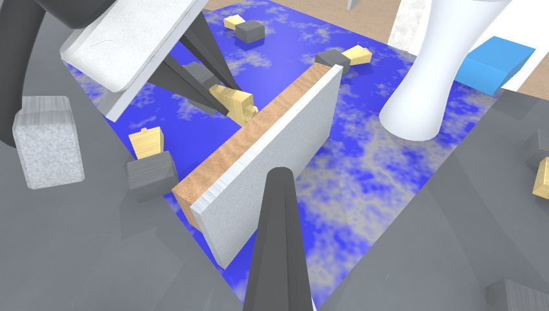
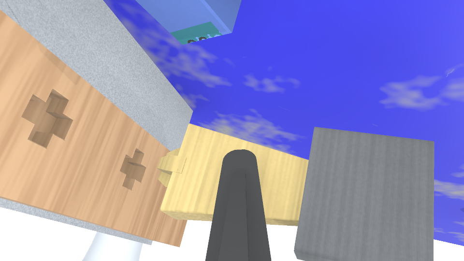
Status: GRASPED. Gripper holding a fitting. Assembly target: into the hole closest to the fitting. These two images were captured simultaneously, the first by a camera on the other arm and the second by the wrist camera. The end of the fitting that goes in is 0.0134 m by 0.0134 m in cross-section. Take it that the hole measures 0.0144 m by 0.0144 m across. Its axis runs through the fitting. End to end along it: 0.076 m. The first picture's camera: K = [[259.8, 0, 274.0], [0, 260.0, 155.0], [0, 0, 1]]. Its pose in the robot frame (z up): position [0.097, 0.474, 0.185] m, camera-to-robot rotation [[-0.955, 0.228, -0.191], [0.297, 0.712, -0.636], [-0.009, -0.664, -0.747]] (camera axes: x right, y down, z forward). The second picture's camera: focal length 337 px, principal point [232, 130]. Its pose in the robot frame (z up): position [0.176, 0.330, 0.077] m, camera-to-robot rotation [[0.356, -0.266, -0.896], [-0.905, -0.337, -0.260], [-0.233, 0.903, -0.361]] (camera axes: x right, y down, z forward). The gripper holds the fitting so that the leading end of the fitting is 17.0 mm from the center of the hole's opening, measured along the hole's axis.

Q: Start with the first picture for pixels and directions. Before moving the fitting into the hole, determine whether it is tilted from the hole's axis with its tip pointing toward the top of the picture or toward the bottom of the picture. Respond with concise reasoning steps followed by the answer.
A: Tip at [255, 115]
50 mm back along its center line: [211, 93]
If it were straight, that would be at [208, 95]
The difference has a component of 2.6 px toward the top of the picture
At about 1.16 px/mm, that's 2.6 / 1.16 = 2.2 mm
Its rear end leans asin(2.2 / 50) = 3° that way, so its tip points toward the bottom of the picture
So: down
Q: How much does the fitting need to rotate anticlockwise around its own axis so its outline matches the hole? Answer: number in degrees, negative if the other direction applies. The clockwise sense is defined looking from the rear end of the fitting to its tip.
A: 2
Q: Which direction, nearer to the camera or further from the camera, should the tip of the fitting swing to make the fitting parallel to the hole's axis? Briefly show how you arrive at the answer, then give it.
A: Tip at [255, 115]
50 mm back along its center line: [211, 93]
If it were straight, that would be at [208, 95]
The difference has a component of 1.6 px further from the camera
At about 0.79 px/mm, that's 1.6 / 0.79 = 2.0 mm
Its rear end leans asin(2.0 / 50) = 2° that way, so its tip points nearer to the camera
So: further
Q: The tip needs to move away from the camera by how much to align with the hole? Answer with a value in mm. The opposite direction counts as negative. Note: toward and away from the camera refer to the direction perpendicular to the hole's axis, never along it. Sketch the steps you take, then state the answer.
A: The first picture: tip at [255, 115], hole at [278, 118]
The second picture: tip at [164, 167], hole at [134, 169]
Let g be the gap along the axis, d the offset away from the first picture's camera, and s the offset downward in the first picture
s ≈ 5.9 mm
In the first picture it looks 17.7 mm out along the axis: 0.91 g - 0.42 d + 0.01 s = 17.7
In the second picture it looks 9.3 mm out along the axis: 0.81 g + 0.48 d - 0.32 s = 9.3
Solving: g = 16.9 mm, d = -5.3 mm
So: 5.3
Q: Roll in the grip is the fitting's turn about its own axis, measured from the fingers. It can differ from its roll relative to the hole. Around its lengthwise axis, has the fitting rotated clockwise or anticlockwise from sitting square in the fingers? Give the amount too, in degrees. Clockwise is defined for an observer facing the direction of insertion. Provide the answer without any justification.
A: anticlockwise, 24 degrees
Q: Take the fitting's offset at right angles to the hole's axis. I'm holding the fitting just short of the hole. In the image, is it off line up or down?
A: down
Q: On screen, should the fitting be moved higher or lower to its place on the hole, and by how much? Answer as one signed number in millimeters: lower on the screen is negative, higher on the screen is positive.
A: +5.9 mm
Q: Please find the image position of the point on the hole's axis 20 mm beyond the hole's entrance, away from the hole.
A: [258, 109]
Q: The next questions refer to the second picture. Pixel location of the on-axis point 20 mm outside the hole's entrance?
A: [182, 177]
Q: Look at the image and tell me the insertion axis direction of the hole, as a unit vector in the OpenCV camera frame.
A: [-0.93, -0.10, 0.35]
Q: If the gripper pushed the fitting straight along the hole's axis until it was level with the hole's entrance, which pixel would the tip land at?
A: [122, 161]
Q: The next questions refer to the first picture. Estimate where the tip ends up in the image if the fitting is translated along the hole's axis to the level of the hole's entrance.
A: [272, 123]
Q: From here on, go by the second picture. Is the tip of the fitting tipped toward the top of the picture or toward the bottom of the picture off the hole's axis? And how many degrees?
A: up, 1 degree
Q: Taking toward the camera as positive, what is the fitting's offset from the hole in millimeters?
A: 7.7 mm
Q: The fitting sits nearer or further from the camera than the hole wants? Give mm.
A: Nearer, 7.7 mm.
